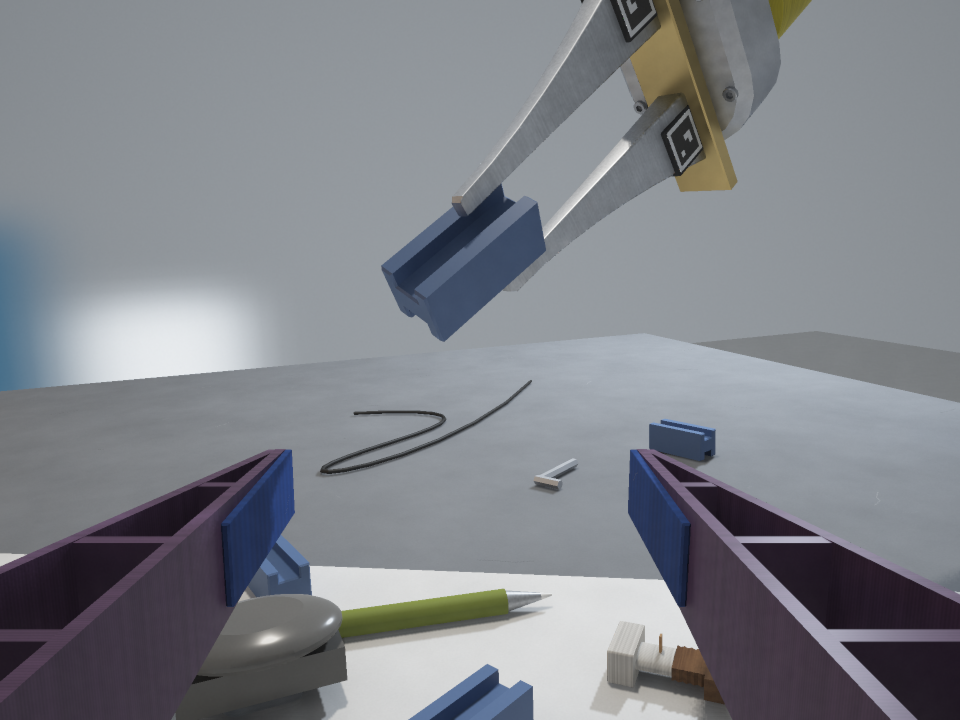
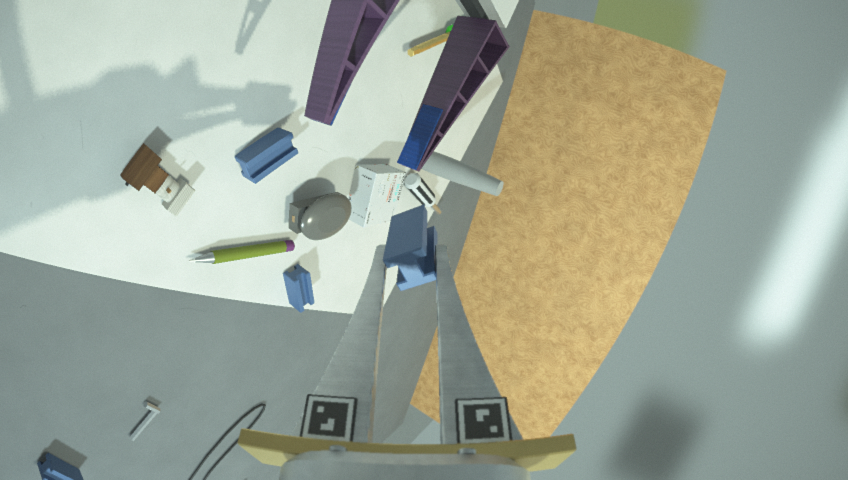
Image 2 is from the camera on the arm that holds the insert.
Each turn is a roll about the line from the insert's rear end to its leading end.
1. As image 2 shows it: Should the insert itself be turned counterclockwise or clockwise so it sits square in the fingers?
clockwise

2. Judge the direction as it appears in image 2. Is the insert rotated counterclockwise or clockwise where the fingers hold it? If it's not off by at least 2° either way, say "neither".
counterclockwise
